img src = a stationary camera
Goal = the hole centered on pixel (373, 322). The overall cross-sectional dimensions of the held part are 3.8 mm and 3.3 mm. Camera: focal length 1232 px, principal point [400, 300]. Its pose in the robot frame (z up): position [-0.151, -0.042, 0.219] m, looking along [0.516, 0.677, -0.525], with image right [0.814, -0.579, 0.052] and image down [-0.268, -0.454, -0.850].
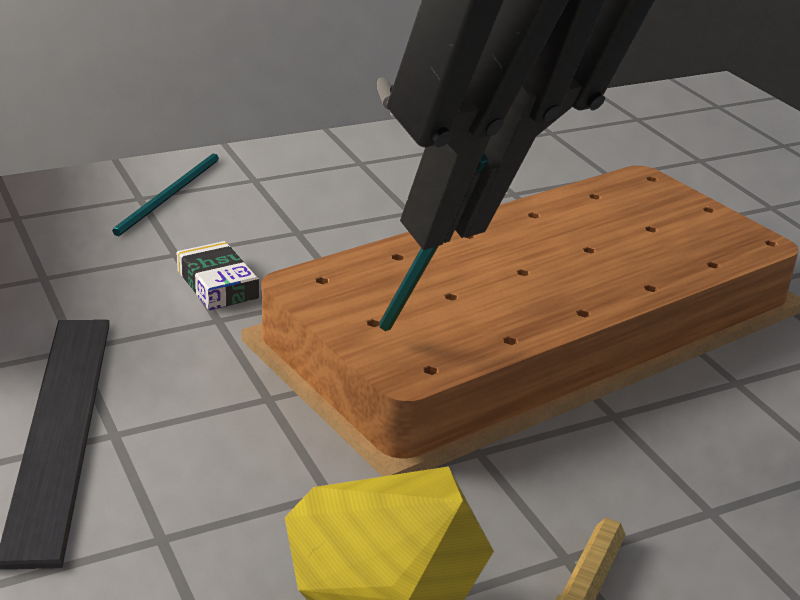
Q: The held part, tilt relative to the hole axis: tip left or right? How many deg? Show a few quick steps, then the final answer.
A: Tip at [384, 326]
30 mm back along its center line: [421, 262]
If it were straight, that would be at [389, 233]
The difference has a component of 32.4 px right
At about 3.73 px/mm, that's 32.4 / 3.73 = 8.7 mm
Its rear end leans asin(8.7 / 30) = 17° that way, so its tip points left
Answer: Left, 17°
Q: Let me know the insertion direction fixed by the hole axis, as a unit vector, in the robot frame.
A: [0.00, 0.00, -1.00]
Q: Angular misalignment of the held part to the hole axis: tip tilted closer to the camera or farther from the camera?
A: Farther
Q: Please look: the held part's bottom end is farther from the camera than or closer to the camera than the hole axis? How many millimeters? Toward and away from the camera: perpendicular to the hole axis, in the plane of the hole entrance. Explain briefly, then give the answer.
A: Tip at [384, 326], hole at [373, 322]
Gap along the axis ≈ 5.9 mm
Pushed straight in, it lands at [383, 343]
Its miss has a component of 20.3 px closer to the camera
Scale that way ≈ 1.89 px/mm
Offset = 20.3 / 1.89 = 10.7 mm
Answer: Closer, 10.7 mm
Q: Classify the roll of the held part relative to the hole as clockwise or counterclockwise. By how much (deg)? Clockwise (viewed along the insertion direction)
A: Unclear from this view: probably between 9° clockwise and 24° counterclockwise. A closer look or another angle would help.
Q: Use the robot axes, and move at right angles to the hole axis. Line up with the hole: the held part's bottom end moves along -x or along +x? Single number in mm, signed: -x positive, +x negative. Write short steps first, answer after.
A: Move right ≈ -3.2 mm, along [0.81, -0.59, 0.00]
Move farther from the camera ≈ 10.7 mm, along [0.59, 0.81, 0.00]
x: -3.2 × 0.81 + 10.7 × 0.59 = 3.7 mm
Answer: -3.7
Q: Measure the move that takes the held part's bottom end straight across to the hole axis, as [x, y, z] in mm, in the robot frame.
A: [3.8, 10.5, 0.0]
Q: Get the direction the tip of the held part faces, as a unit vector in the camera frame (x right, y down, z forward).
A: [-0.33, 0.58, 0.74]
